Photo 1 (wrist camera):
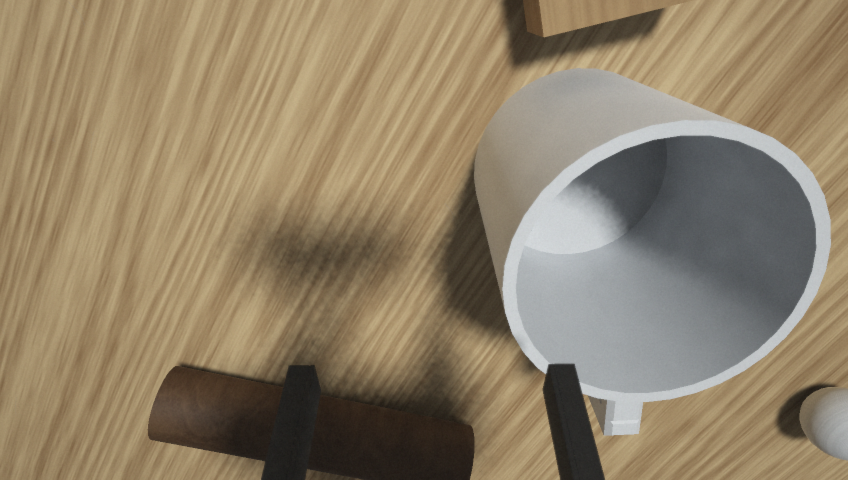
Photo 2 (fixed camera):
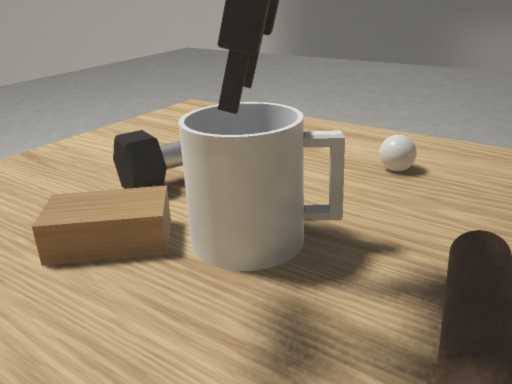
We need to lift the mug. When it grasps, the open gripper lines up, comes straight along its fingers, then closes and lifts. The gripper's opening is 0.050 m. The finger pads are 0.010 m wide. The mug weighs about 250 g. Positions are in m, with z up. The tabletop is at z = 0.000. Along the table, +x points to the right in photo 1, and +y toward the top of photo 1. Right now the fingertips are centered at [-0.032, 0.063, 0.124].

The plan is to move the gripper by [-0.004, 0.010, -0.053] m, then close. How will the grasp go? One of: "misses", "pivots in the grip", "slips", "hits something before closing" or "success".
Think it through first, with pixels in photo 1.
Open fingertips: [336, 234] and [500, 232]
Their height above the table: 0.070 m
Way in: a finger hits the mug at [512, 305].
Answer: hits something before closing

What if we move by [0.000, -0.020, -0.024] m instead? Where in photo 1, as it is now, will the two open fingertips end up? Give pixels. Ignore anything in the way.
[340, 376] and [520, 375]

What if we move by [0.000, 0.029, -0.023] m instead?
[326, 216] and [537, 214]
